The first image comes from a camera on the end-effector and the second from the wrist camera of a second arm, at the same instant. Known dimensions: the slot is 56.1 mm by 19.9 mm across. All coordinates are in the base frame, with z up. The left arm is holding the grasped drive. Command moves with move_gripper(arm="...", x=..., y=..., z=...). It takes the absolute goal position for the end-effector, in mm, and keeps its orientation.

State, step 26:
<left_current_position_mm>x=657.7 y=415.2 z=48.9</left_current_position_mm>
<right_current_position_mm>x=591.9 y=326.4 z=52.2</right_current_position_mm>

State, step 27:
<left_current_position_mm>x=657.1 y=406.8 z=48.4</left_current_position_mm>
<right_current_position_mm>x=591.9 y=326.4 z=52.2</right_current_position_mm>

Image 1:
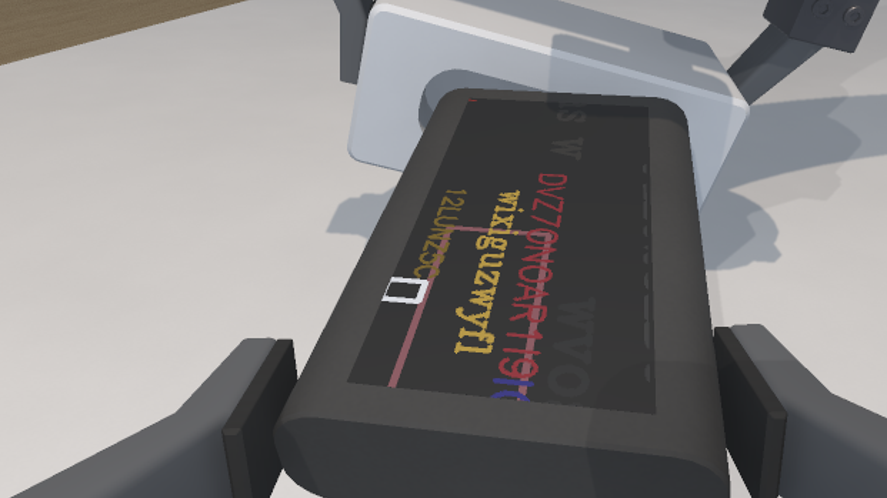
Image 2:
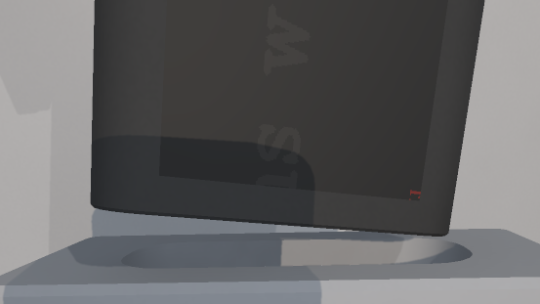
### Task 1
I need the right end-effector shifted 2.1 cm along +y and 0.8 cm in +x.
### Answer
move_gripper(arm="right", x=599.9, y=347.4, z=52.2)
